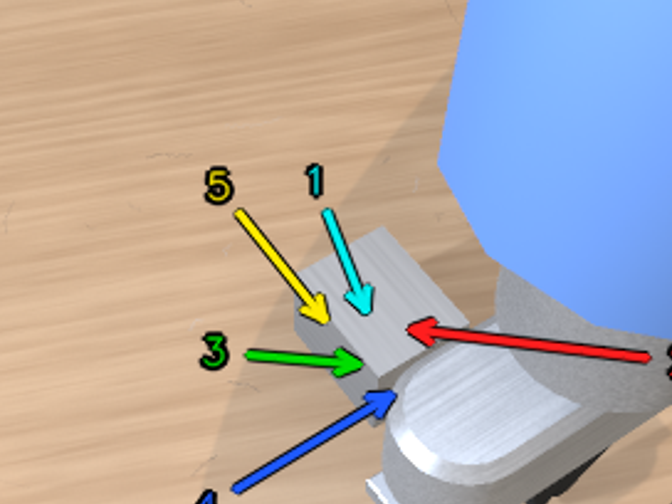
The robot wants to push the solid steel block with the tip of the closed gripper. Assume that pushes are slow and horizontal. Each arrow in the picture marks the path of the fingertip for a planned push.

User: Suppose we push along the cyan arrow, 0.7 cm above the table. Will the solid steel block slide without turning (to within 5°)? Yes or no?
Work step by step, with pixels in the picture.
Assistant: The push goes from [327, 212] to [365, 310].
In the picture, it goes mostly down.
The center of mass is at [377, 326]. Projected to the push's height, it's at [376, 339].
The push's line passes through the center of mass.
Pushing down, through the center of mass, slides it with almost no turn.
Answer: Yes
